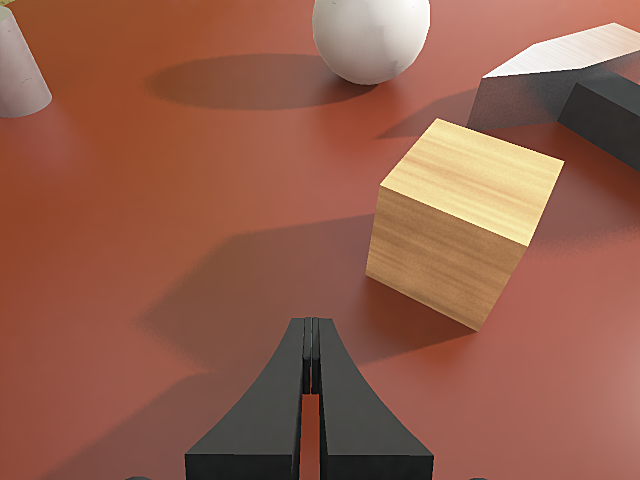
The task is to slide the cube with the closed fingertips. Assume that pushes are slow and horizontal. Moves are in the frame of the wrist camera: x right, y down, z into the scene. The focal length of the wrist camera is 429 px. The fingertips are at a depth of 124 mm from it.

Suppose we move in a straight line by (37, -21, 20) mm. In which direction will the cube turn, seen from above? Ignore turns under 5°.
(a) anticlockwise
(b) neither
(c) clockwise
b
